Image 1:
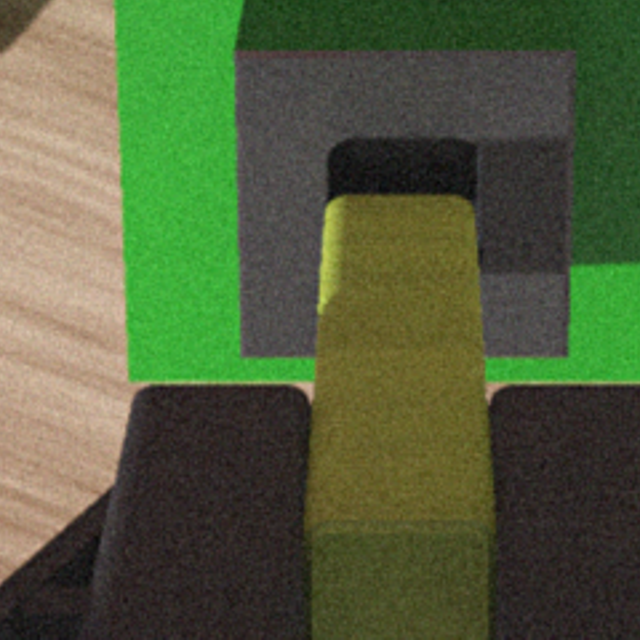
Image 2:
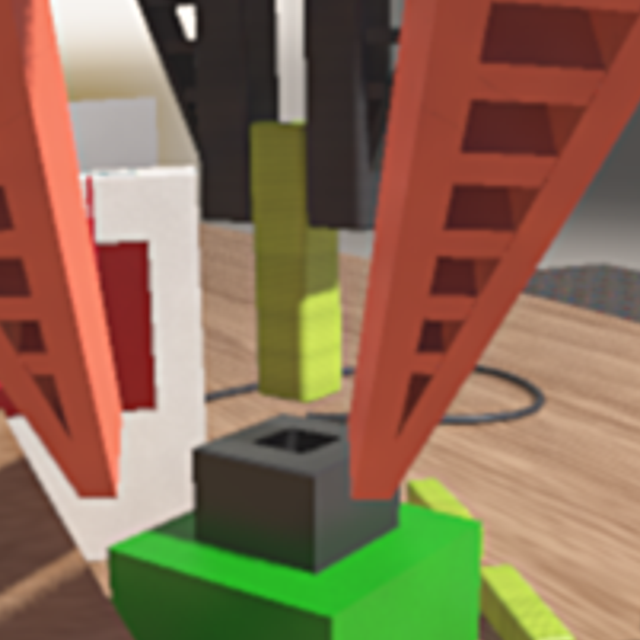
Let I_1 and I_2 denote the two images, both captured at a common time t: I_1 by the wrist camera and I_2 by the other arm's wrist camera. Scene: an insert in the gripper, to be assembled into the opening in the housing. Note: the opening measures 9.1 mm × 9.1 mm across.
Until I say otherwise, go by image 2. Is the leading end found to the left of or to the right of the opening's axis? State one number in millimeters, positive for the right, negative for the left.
0
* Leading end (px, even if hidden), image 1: x=399, y=261
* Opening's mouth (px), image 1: x=404, y=210
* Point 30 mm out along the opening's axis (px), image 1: x=406, y=476
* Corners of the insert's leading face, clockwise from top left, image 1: x=332, y=199, x=467, y=199, x=466, y=321, x=333, y=321
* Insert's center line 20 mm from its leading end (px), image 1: x=399, y=441
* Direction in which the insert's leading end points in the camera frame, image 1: [0.00, -0.30, 0.95]
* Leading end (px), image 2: x=299, y=393
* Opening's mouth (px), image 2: x=297, y=440
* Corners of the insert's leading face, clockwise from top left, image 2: x=258, y=395, x=293, y=383, x=339, y=391, x=305, y=404
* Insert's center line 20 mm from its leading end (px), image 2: x=296, y=236
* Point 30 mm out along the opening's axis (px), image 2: x=292, y=206
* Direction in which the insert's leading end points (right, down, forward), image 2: [0.03, 0.94, 0.35]
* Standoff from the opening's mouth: 6 mm
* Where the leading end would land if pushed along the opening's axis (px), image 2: x=300, y=440
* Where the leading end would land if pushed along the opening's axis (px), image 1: x=399, y=214
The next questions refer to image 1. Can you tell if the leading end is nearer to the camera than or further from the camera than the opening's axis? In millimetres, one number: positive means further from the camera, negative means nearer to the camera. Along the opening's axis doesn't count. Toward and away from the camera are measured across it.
0
